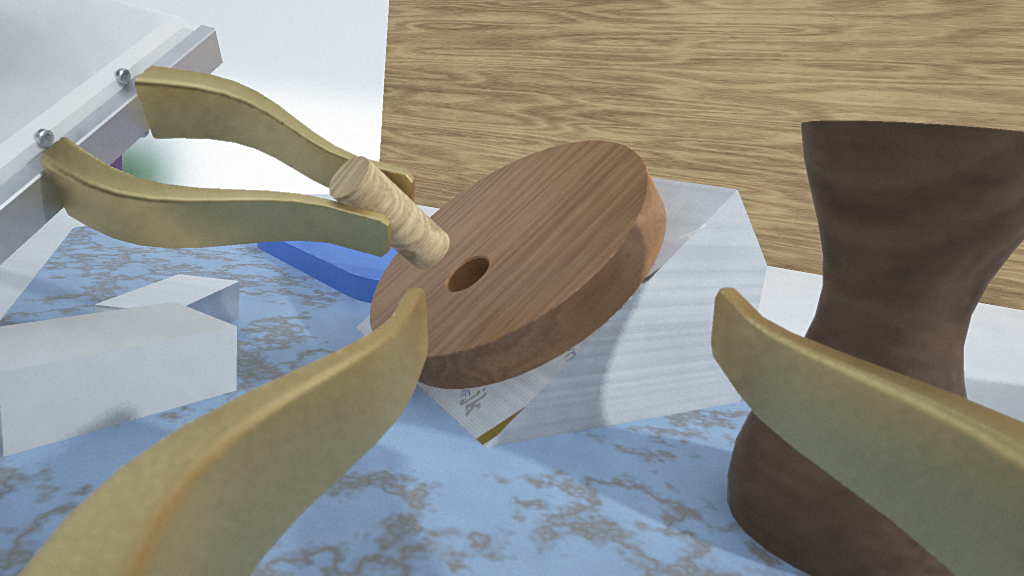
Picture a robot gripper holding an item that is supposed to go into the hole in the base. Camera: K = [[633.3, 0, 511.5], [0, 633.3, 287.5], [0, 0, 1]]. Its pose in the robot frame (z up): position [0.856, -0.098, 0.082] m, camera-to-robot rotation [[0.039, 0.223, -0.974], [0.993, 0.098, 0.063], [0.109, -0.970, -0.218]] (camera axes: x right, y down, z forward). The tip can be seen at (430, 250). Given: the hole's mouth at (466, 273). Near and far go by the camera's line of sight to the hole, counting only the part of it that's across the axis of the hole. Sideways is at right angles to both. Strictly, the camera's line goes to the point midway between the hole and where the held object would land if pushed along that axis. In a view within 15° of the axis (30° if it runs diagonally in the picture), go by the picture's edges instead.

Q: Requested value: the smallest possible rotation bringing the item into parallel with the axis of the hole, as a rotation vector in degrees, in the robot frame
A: [-6, -13, -8]
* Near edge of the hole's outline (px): (474, 282)
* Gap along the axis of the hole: 19 mm

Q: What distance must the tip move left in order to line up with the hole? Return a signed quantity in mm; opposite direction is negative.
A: -5

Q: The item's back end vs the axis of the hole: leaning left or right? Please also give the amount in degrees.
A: Left, 9°

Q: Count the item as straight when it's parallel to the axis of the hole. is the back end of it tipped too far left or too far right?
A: left

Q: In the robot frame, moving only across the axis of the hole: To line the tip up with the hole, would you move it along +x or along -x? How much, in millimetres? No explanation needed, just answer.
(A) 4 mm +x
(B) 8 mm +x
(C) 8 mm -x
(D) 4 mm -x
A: C

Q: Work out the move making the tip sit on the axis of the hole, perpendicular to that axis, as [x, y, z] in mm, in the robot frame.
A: [-8.4, 1.0, 4.5]
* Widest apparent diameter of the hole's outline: 49 px
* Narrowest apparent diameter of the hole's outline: 23 px

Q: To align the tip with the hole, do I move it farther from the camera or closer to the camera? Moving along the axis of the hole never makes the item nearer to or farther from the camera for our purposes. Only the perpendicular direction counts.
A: Farther
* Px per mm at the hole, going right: 2.9
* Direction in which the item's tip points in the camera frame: [0.51, 0.49, 0.71]

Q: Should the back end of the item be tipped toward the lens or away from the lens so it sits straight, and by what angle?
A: Away from the lens, 14°

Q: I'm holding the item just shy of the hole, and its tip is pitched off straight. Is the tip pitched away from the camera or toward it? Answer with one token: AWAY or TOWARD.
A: AWAY
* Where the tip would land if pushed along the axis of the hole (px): (461, 291)
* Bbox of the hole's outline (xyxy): [446, 256, 487, 290]
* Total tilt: 16°
